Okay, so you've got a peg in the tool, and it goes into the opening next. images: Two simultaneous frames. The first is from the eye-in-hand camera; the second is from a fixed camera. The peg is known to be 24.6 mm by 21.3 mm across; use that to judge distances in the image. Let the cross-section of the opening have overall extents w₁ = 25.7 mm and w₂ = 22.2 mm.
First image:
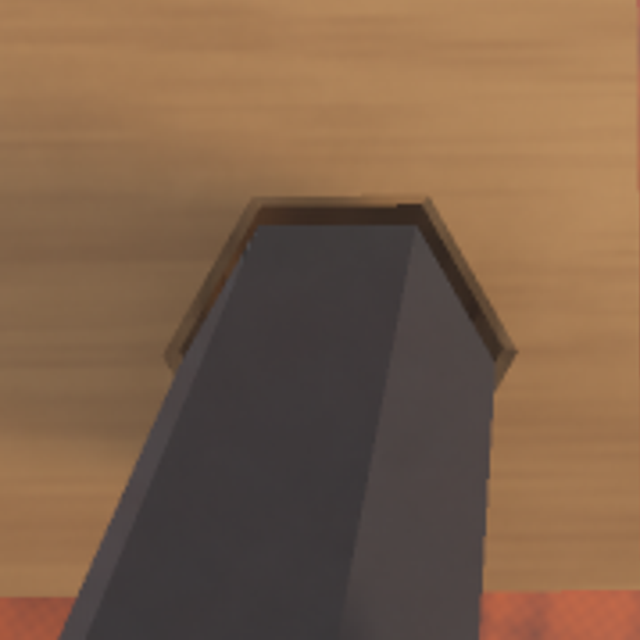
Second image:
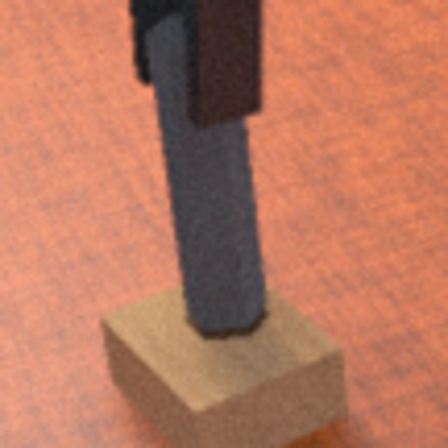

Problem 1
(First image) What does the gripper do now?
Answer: It's lined up and straight, so push it straight in.

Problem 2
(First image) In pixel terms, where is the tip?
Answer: (337, 366)

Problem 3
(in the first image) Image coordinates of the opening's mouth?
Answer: (340, 353)

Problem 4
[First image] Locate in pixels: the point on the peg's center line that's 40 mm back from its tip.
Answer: (277, 603)

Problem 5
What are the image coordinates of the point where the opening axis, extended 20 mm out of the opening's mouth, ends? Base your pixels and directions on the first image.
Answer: (315, 453)

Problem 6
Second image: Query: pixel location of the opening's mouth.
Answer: (227, 315)

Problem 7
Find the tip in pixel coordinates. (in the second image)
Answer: (226, 307)

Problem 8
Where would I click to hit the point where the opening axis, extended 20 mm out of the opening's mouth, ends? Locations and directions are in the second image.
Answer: (220, 260)

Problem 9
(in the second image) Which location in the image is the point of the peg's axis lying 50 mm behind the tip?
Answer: (207, 163)

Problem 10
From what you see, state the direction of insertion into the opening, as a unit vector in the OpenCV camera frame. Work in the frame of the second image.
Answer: [0.05, 0.80, 0.60]

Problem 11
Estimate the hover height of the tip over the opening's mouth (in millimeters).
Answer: 3 mm

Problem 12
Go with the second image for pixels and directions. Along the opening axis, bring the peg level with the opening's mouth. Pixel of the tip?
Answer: (227, 315)

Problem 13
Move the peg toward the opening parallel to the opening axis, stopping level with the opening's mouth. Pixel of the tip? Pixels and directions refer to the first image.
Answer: (340, 353)
